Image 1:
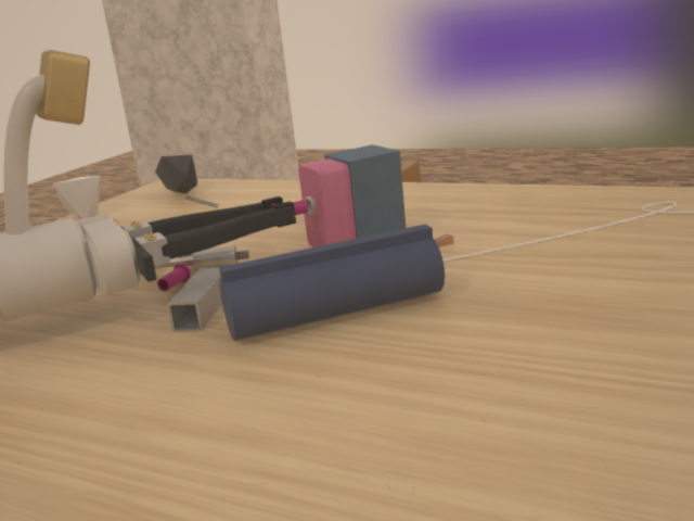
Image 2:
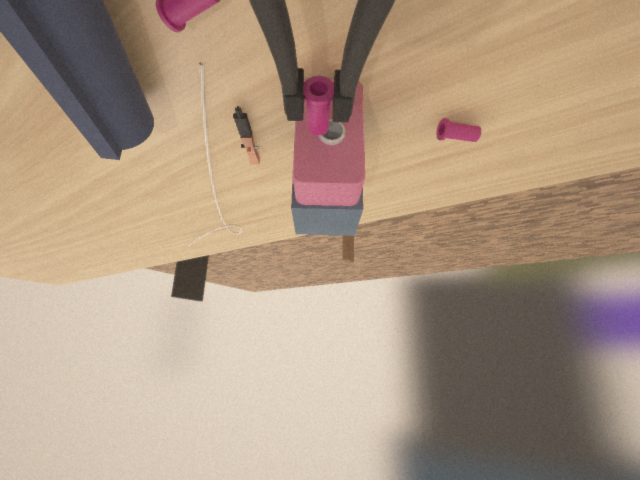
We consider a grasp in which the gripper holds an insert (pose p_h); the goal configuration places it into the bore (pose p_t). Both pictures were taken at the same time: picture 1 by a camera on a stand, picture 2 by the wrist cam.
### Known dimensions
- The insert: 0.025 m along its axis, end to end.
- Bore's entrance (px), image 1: (308, 206)
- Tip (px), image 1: (305, 206)
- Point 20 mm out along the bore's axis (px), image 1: (285, 211)
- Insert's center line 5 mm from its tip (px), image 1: (299, 207)
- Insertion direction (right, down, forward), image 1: [0.87, -0.25, 0.43]
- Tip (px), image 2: (318, 126)
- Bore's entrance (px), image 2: (331, 130)
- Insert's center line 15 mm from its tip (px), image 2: (318, 105)
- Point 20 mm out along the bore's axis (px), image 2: (333, 102)
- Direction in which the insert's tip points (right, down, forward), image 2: [-0.01, 0.32, 0.95]
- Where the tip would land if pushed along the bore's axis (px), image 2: (318, 134)
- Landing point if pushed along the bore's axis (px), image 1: (312, 204)

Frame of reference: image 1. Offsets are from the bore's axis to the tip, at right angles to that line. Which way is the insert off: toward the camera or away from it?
Toward the camera, 7.4 mm.
